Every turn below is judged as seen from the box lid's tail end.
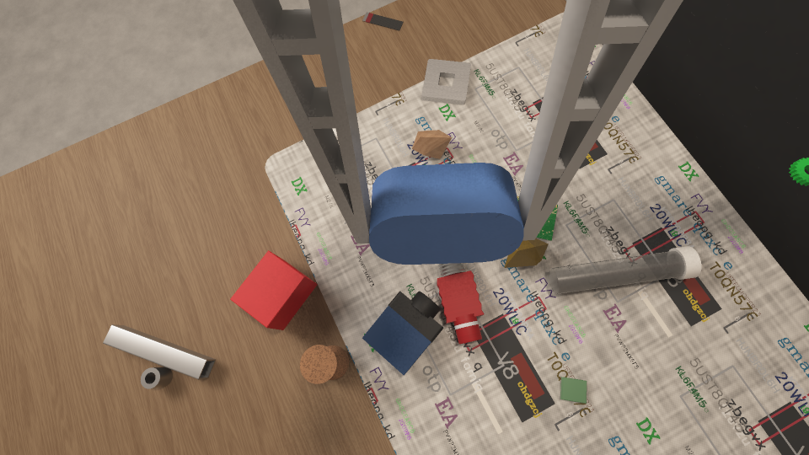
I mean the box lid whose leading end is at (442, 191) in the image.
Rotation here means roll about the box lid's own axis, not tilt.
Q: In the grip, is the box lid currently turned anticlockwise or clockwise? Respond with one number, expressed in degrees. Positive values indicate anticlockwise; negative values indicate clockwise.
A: 1

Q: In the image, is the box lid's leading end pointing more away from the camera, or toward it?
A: Away
